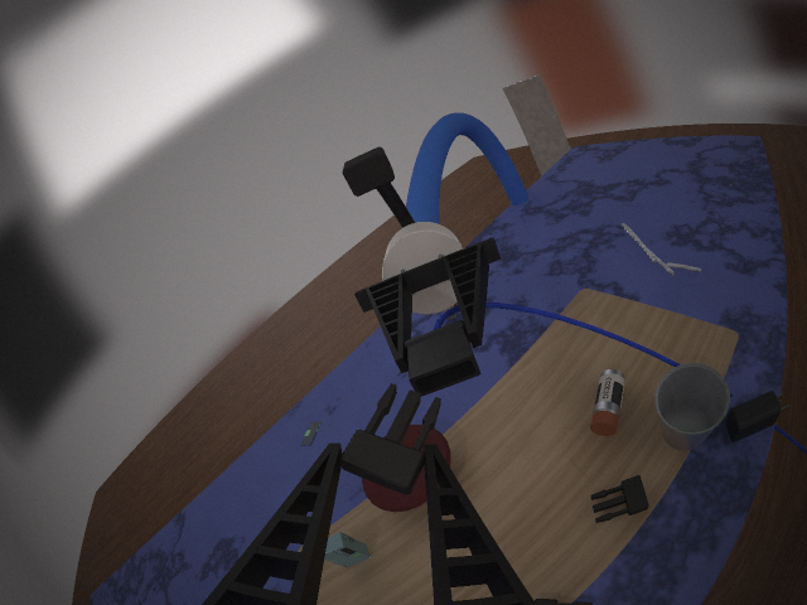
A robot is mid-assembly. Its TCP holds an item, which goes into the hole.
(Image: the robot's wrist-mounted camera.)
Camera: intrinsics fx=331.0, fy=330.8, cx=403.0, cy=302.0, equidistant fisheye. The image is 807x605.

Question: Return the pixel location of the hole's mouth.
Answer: (445, 377)
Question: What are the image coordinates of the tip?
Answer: (415, 395)
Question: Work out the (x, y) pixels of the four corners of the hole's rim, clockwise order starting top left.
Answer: (413, 380), (471, 359), (476, 373), (420, 393)
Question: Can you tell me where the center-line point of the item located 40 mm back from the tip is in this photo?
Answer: (378, 469)
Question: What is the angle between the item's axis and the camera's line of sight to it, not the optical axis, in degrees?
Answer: 58°
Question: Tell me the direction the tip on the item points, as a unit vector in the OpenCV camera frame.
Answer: [0.39, -0.58, 0.71]
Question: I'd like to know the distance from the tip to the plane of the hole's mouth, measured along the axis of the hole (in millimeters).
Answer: 6 mm
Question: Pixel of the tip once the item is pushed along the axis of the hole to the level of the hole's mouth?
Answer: (414, 386)
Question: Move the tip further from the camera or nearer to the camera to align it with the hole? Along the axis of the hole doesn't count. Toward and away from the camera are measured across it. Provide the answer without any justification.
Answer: Nearer
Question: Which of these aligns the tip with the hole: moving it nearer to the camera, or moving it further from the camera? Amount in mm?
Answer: Nearer, 3 mm
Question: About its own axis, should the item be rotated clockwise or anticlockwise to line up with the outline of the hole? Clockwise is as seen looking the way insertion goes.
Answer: Anticlockwise
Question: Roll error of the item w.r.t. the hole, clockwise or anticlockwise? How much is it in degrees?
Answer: Clockwise, 25°
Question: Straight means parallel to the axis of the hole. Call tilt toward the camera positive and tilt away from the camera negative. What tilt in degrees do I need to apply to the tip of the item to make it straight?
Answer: -12°
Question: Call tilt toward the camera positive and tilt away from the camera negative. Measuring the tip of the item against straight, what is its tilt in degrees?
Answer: +12°
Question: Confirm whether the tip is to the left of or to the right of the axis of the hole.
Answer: Left
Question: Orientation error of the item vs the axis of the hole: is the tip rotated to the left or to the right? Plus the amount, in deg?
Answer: Right, 26°
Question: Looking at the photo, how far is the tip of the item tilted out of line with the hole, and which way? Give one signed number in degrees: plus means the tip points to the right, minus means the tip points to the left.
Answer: 26°
